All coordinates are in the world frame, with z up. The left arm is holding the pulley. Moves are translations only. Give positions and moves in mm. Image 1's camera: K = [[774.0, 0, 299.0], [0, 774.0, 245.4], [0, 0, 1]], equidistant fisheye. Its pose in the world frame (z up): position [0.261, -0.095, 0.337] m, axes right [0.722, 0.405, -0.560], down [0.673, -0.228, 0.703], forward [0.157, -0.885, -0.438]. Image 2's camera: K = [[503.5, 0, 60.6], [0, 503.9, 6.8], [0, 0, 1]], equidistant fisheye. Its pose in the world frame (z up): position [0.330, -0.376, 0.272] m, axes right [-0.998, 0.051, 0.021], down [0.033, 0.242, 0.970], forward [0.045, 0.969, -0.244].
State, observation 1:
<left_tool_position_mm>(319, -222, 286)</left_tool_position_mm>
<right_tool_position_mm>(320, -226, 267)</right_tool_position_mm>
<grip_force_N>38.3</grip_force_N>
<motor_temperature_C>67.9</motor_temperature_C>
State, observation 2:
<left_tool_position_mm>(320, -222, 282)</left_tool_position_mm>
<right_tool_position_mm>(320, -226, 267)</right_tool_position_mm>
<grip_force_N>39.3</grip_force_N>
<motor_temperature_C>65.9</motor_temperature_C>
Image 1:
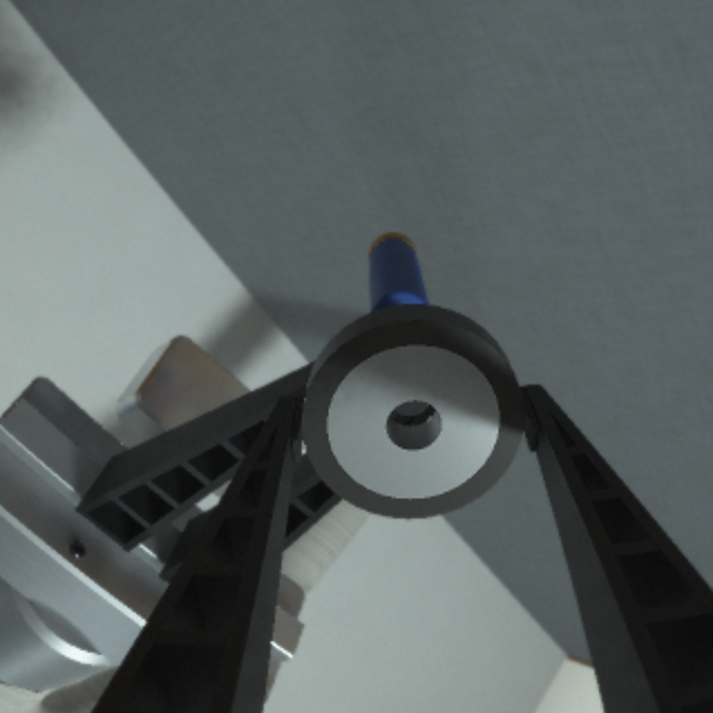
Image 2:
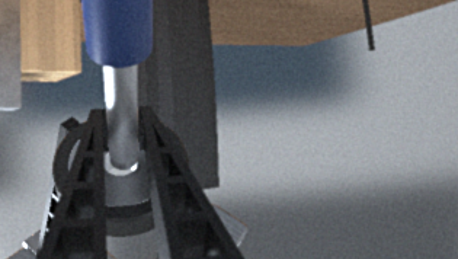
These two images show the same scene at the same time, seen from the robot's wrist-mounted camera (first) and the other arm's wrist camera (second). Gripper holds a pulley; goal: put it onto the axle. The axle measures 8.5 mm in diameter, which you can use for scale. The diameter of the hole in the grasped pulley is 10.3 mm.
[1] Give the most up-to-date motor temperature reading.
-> 65.9 C
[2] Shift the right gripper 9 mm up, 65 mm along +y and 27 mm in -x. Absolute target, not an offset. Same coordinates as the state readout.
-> (293, -161, 276)
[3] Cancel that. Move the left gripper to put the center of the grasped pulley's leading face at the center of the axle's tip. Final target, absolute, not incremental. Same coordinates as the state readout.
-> (319, -222, 281)
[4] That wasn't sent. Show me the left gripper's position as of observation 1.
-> (319, -222, 286)
